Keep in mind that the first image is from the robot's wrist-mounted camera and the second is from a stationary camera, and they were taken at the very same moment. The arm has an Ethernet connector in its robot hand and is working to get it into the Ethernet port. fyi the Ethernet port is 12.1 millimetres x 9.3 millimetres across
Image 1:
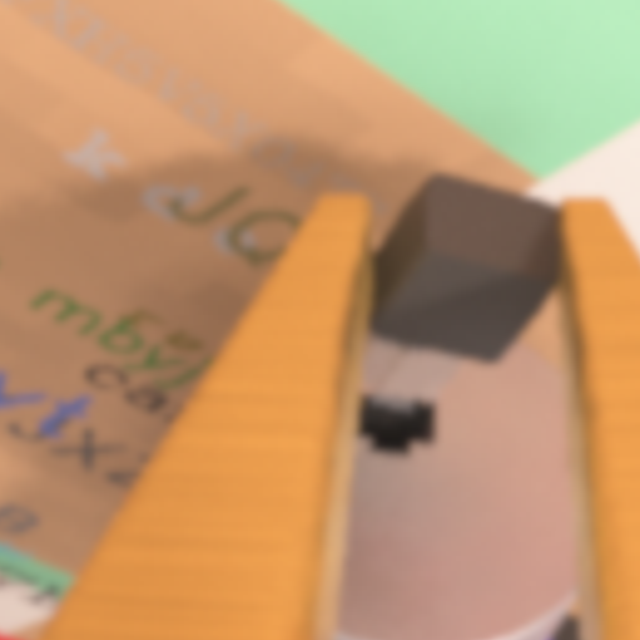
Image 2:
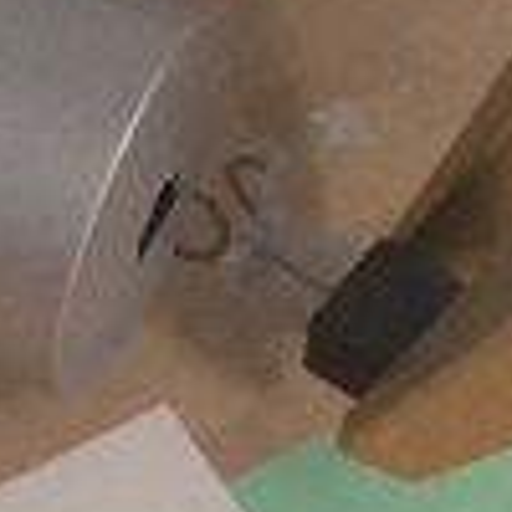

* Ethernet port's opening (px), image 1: [392, 418]
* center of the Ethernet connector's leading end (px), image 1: [391, 371]
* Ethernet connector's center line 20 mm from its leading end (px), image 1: [449, 290]
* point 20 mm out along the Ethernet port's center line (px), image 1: [416, 340]
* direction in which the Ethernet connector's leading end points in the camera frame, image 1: [-0.40, 0.63, 0.66]
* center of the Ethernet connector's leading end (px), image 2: [247, 241]
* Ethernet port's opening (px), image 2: [157, 218]
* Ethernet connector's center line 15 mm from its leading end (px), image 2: [341, 300]
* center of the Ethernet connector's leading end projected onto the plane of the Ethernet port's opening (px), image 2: [163, 207]
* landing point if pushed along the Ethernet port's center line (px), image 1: [378, 416]

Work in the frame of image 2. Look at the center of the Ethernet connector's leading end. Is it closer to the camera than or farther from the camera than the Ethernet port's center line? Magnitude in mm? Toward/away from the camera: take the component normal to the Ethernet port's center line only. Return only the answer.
1.1 mm farther

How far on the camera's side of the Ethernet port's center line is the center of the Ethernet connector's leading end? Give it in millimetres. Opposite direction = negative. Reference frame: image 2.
-1.1

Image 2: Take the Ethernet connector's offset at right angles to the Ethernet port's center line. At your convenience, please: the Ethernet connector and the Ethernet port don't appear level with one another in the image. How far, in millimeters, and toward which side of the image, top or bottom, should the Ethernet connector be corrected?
Toward the bottom, 1.6 mm

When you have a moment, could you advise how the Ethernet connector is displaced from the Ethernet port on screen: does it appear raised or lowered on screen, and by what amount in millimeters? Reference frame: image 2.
Raised, 1.6 mm

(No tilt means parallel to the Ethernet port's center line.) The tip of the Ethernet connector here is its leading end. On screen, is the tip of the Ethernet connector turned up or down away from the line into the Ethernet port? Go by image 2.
up

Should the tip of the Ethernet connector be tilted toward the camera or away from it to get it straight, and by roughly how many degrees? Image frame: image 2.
Toward the camera, 6°
